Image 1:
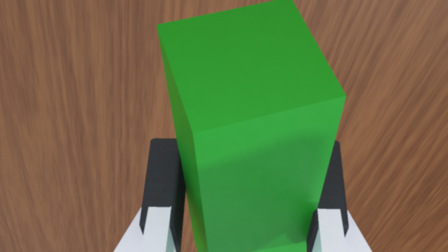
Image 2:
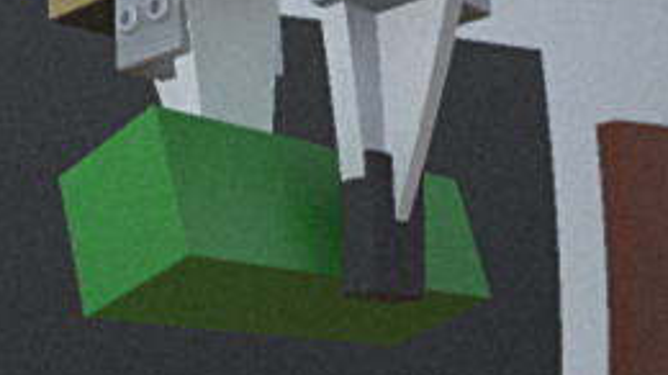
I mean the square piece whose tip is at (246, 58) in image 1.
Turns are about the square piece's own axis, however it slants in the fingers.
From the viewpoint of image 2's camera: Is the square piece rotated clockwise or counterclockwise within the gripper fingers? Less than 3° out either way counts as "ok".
Counterclockwise
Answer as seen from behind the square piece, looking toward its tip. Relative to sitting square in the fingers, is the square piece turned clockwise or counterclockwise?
Clockwise
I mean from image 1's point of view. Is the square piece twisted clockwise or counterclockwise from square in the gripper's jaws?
Counterclockwise
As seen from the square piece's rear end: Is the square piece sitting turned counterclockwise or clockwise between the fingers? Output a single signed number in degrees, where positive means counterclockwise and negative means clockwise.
-18
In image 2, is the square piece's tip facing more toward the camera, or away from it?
Toward
